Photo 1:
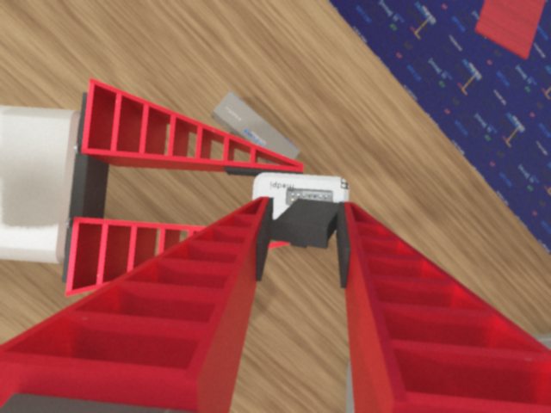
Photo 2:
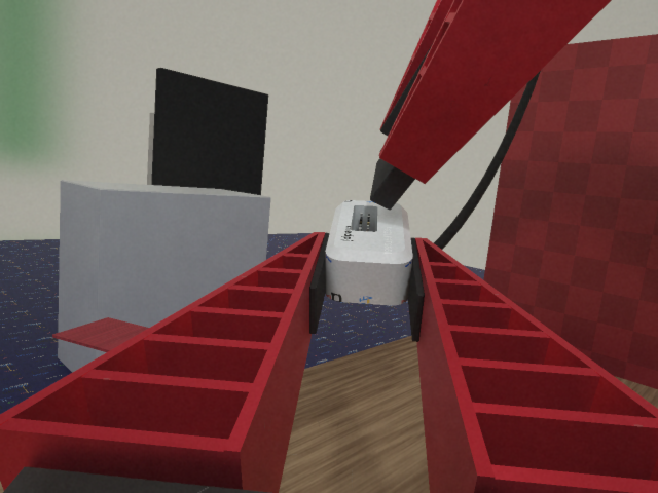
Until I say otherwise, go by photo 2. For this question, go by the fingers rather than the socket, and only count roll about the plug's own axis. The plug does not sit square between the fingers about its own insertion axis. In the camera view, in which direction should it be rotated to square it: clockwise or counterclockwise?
Clockwise
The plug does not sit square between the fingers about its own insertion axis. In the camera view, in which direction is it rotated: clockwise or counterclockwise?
Counterclockwise
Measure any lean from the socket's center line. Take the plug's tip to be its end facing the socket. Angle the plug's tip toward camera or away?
toward
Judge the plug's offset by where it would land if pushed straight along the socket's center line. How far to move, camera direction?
4.8 mm toward the camera.
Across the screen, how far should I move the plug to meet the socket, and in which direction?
5.2 mm to the left
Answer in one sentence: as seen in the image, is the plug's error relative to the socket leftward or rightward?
Its error is rightward.
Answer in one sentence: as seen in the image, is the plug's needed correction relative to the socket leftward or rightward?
Its needed correction is leftward.
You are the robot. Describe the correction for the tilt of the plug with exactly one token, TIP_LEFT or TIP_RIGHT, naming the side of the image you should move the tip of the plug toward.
TIP_RIGHT
